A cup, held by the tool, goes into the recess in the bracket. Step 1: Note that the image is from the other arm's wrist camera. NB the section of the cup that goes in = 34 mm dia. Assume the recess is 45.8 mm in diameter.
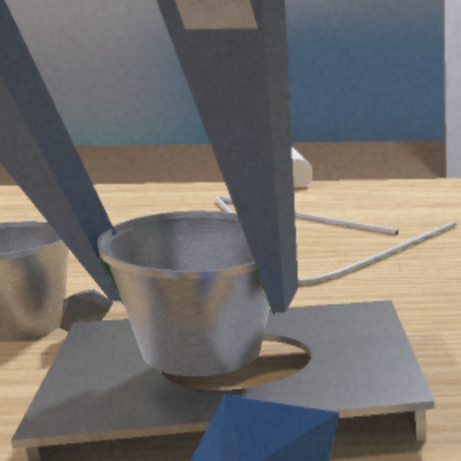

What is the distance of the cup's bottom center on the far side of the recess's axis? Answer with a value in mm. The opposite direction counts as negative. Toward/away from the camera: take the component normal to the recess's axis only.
-5.6

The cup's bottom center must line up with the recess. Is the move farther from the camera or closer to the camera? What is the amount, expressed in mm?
farther, 5.6 mm

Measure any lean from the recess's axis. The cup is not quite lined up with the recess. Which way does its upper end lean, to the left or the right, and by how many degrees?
To the right, 3°

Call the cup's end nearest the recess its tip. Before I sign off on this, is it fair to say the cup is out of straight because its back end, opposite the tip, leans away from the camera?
No

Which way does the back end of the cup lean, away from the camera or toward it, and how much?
Toward the camera, 5 degrees.
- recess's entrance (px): [237, 359]
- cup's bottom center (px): [202, 349]
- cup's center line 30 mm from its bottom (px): [196, 255]

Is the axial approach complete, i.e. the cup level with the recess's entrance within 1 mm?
no
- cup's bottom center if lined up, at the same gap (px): [234, 340]
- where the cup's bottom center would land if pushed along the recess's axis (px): [205, 369]
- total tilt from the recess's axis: 6°
